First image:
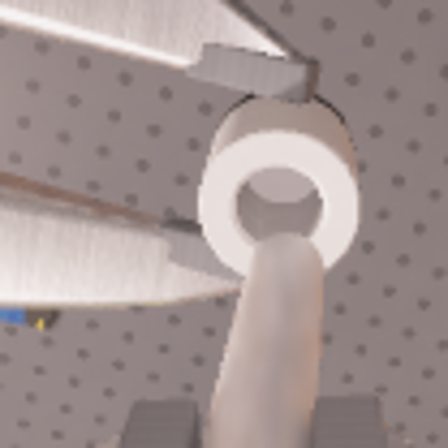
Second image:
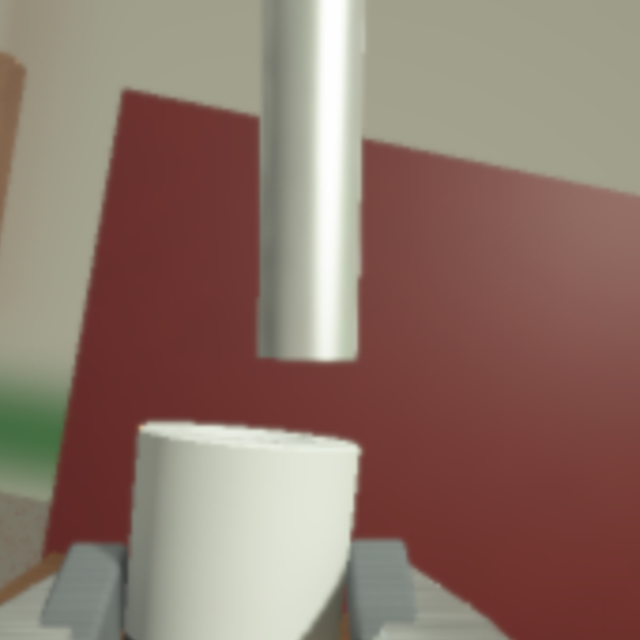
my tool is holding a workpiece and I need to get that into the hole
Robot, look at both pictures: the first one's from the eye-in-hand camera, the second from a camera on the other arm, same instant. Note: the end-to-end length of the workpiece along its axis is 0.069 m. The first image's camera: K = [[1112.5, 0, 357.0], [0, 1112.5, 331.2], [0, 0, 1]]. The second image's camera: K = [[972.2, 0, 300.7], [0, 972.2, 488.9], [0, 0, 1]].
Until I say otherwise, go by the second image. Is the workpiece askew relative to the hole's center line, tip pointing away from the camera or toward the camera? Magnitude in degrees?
2° away

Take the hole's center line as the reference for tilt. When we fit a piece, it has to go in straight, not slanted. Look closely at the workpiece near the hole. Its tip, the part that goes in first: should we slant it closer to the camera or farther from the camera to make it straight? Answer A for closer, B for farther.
A

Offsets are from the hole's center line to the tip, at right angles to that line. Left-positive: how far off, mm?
-5 mm

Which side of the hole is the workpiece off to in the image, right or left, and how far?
Right, 5 mm

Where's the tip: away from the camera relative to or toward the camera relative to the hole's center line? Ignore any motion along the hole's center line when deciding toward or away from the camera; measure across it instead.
away

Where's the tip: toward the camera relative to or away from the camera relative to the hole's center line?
away
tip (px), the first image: (286, 269)
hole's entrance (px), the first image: (279, 209)
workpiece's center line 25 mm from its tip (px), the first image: (275, 337)
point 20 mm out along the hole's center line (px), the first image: (275, 265)
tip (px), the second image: (307, 358)
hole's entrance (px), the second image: (250, 434)
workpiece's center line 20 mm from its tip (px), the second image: (310, 157)
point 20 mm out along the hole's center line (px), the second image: (267, 236)
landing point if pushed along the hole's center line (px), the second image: (299, 438)
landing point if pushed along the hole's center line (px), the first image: (287, 246)
